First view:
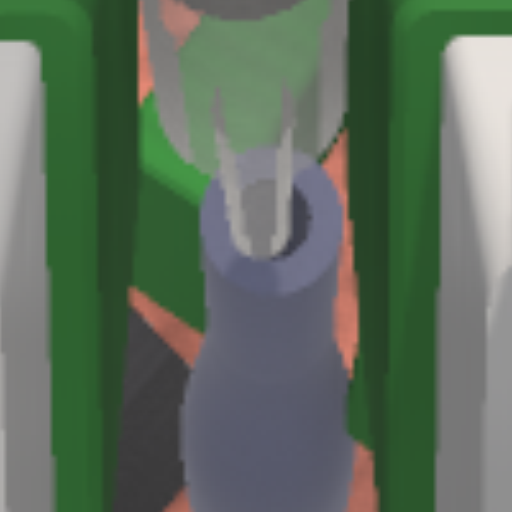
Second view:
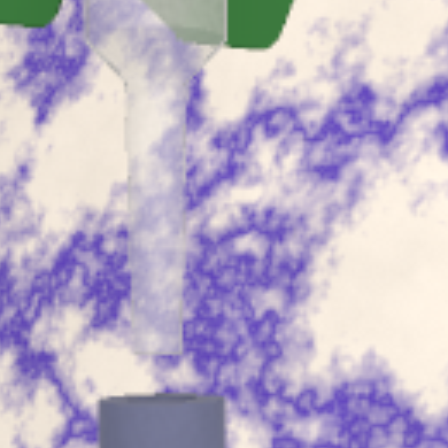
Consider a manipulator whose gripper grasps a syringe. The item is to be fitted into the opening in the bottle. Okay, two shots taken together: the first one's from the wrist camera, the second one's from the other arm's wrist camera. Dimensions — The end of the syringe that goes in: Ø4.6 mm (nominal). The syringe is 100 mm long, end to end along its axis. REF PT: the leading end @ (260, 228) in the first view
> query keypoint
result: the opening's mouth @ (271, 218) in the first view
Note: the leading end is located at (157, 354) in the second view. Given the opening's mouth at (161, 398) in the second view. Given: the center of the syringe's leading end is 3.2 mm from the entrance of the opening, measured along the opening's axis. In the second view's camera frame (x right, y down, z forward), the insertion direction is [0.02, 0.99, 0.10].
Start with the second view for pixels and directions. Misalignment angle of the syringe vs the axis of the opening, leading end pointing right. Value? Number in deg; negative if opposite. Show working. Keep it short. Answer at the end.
Leading end at (157, 354)
20 mm back along its center line: (155, 83)
If it were straight, that would be at (151, 83)
The difference has a component of 4.8 px right
At about 13.52 px/mm, that's 4.8 / 13.52 = 0.4 mm
Its tail end leans asin(0.4 / 20) = 1° that way, so its leading end points left
Final answer: -1

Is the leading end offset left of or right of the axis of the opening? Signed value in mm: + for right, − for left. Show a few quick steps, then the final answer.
Leading end at (157, 354), opening at (161, 398)
Gap along the axis ≈ 3.2 mm
Pushed straight in, it lands at (158, 396)
Its miss has a component of 3.3 px left
Scale that way ≈ 13.34 px/mm
Offset = 3.3 / 13.34 = 0.2 mm
Final answer: -0.2

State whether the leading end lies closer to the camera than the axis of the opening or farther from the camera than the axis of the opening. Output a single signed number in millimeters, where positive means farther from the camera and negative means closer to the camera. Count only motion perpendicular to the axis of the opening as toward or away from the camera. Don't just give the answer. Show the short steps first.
The second view: leading end at (157, 354), opening at (161, 398)
The first view: leading end at (260, 228), opening at (271, 218)
Let g be the gap along the axis, d the offset away from the second view's camera, and s the offset to the right in the second view
s ≈ -0.3 mm
In the second view it looks 3.4 mm out along the axis: 1.0 g + 0.09 d = 3.4
In the first view it looks -0.6 mm out along the axis: 0.31 g - 0.81 d + 0.49 s = -0.6
Solving: g = 3.2 mm, d = 1.8 mm
Final answer: 1.8

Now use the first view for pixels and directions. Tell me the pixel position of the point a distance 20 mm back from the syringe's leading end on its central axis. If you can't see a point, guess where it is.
(252, 109)

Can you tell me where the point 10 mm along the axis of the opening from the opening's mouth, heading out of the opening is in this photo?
(272, 163)

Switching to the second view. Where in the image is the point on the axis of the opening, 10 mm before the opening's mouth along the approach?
(158, 263)

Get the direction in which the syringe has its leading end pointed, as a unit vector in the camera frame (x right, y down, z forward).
[0.00, 1.00, 0.09]

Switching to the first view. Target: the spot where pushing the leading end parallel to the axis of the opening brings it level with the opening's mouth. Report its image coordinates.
(260, 245)

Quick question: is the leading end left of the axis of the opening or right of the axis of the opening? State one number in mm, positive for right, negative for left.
-0.7
